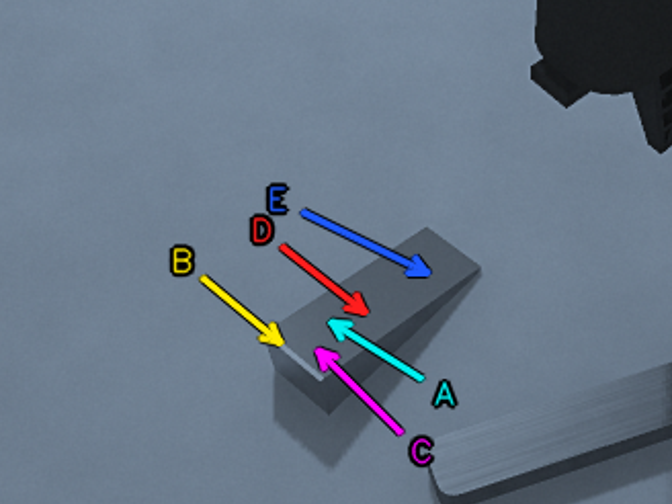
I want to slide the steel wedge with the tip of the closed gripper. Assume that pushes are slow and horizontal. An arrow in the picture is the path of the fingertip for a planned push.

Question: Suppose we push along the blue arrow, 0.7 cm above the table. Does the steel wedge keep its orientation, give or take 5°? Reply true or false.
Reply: false
